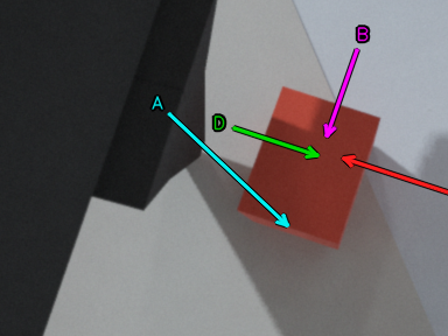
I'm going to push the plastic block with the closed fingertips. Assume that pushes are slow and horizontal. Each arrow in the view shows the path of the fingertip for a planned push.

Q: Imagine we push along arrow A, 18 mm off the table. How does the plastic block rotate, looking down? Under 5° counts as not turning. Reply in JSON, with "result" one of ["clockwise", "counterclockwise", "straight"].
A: {"result": "counterclockwise"}
